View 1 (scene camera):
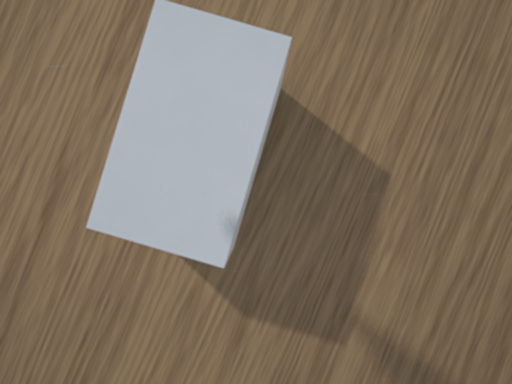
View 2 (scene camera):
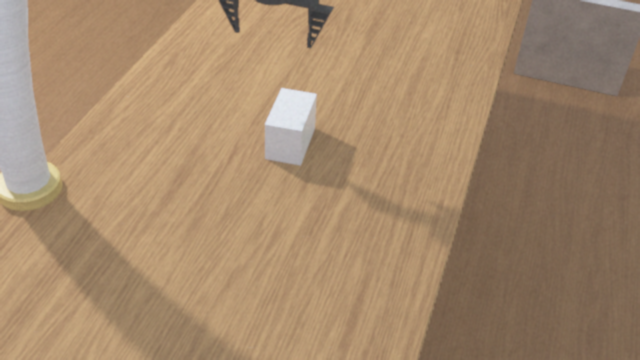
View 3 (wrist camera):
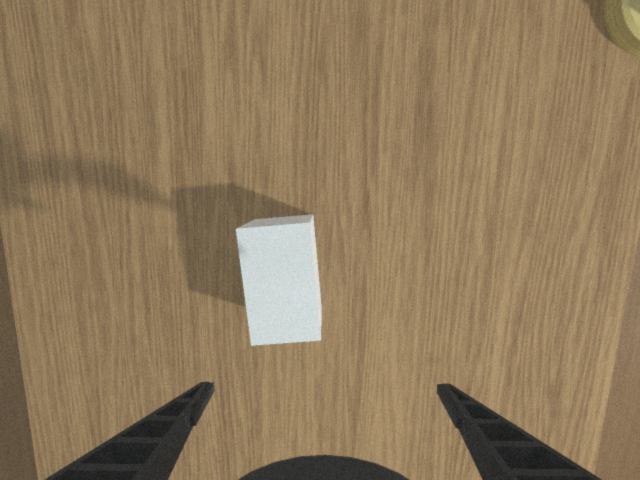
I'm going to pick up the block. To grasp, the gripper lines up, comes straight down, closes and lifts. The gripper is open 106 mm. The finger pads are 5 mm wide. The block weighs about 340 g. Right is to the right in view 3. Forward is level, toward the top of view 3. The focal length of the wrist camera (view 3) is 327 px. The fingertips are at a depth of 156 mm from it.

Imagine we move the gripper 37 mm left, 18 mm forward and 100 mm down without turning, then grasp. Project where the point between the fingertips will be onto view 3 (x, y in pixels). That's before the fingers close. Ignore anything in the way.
(276, 286)

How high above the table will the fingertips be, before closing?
73 mm

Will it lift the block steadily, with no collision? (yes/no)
no

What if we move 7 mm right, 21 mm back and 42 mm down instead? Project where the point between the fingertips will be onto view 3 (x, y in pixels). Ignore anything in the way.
(336, 376)

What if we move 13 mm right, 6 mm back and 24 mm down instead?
(348, 370)

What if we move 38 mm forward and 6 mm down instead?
(325, 307)

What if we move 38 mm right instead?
(403, 387)
